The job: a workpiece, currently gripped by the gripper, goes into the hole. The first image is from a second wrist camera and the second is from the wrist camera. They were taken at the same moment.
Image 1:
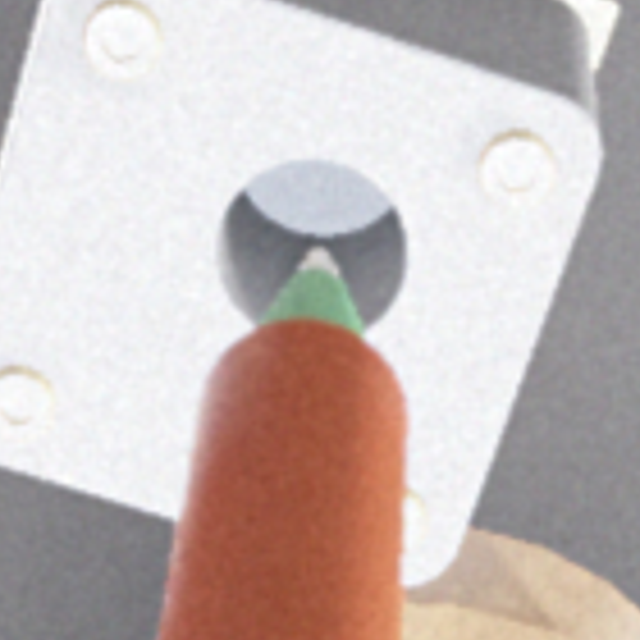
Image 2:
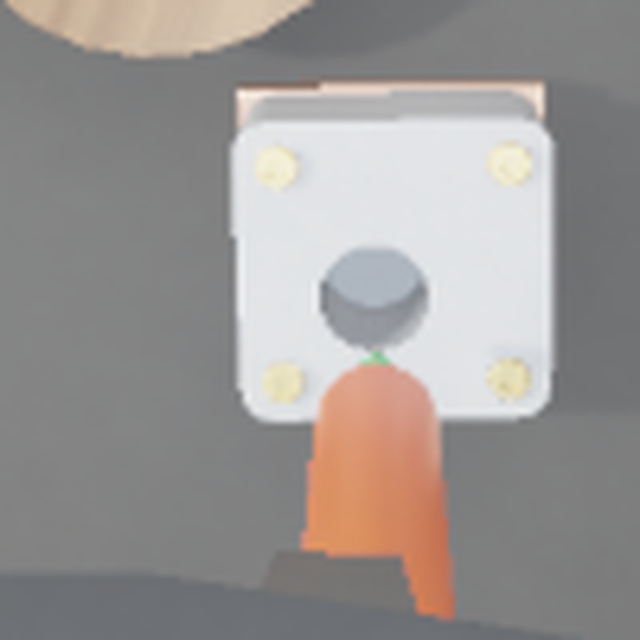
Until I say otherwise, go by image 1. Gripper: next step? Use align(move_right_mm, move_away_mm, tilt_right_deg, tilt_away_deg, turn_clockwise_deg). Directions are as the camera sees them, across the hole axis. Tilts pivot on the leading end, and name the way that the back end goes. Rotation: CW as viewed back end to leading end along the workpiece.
align(-0.5, 4.0, 0, 0, 0)
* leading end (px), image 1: (319, 258)
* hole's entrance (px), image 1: (312, 254)
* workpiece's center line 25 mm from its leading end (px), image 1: (304, 406)
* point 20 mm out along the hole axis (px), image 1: (300, 364)
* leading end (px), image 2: (377, 352)
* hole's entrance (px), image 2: (374, 298)
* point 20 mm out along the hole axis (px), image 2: (373, 341)
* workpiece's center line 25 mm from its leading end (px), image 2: (376, 415)
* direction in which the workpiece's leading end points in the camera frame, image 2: [0.00, -0.46, 0.89]
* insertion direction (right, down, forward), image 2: [0.00, -0.46, 0.89]
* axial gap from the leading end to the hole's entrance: 10.9 mm
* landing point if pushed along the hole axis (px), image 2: (377, 329)
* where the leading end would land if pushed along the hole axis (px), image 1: (324, 200)
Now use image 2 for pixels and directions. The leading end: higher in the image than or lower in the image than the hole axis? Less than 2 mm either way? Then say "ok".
lower
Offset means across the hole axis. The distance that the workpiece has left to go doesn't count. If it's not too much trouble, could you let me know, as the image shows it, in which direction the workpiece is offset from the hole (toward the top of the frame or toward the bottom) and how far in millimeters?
Toward the bottom of the frame, 4.0 mm
